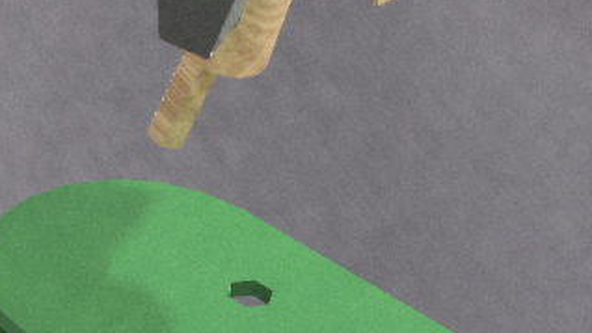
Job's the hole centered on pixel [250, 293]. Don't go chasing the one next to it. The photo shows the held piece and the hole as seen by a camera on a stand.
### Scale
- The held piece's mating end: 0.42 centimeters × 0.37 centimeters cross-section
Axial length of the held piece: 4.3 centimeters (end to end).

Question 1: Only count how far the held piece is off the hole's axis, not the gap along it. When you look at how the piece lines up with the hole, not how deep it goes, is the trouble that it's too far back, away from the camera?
Yes
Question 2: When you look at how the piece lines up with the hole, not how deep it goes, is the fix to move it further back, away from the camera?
No
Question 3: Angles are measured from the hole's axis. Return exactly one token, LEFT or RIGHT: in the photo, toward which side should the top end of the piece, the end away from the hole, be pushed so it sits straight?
LEFT
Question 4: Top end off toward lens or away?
toward
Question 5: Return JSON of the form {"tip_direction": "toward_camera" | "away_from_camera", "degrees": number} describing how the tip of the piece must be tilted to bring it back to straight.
{"tip_direction": "toward_camera", "degrees": 12}
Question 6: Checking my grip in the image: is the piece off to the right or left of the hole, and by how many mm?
Left, 10.3 mm
